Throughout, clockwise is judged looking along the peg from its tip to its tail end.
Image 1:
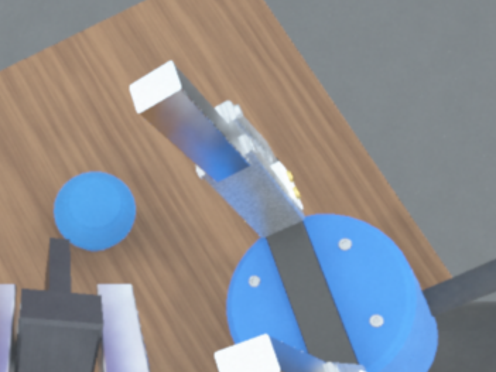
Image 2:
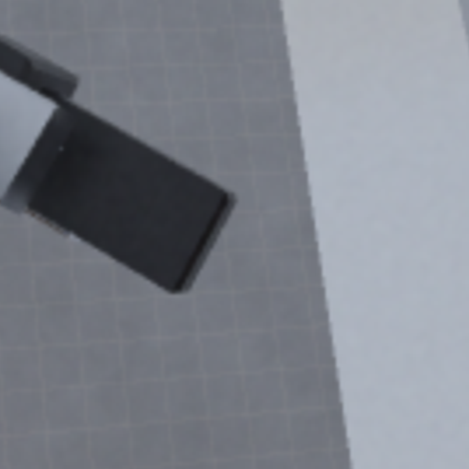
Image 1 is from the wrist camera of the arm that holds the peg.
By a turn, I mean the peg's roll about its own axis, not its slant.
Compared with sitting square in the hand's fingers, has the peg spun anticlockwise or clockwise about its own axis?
anticlockwise
